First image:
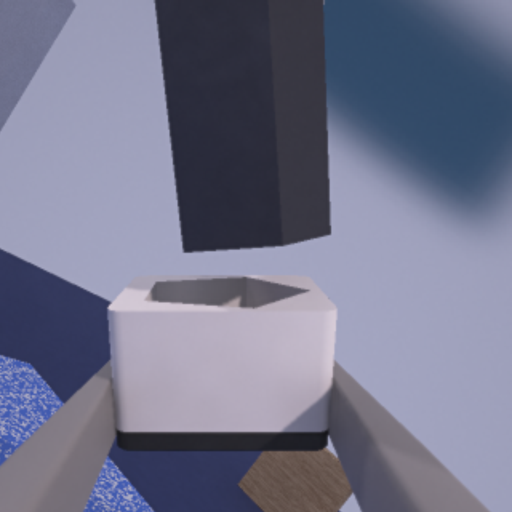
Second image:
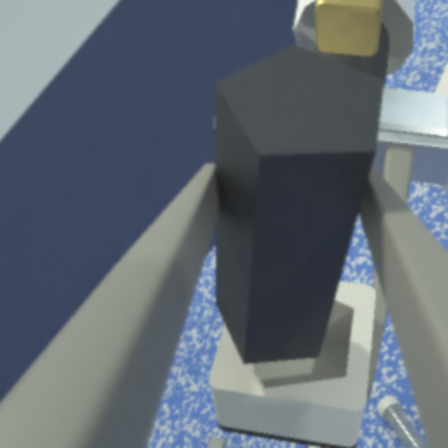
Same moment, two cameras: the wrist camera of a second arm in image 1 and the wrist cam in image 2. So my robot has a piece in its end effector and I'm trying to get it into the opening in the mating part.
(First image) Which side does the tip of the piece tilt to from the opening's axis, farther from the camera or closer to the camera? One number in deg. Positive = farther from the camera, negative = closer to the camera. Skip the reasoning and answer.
-1

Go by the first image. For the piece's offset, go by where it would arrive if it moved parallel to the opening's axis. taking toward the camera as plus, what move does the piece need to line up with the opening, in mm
+1.7 mm

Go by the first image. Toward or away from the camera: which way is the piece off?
Away from the camera

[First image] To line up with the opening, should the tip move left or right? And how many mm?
left, 6.5 mm

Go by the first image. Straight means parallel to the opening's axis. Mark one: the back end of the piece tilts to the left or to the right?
left

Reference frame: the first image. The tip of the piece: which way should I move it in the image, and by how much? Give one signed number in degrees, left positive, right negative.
5°

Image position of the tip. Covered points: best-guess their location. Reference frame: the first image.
[250, 242]

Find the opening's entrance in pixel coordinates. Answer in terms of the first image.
[222, 290]

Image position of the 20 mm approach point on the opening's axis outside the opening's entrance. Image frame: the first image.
[222, 201]

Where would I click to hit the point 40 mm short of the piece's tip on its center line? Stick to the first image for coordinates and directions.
[235, 46]

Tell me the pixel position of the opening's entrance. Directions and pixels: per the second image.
[297, 333]

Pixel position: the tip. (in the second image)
[275, 315]

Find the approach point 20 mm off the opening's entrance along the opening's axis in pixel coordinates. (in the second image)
[297, 296]

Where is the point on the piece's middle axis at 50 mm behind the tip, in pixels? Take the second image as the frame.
[290, 207]

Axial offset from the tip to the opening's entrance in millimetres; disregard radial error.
10.9 mm

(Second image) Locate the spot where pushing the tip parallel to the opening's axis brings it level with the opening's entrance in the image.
[275, 334]

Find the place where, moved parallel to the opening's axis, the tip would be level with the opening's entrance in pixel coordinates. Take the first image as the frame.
[250, 289]
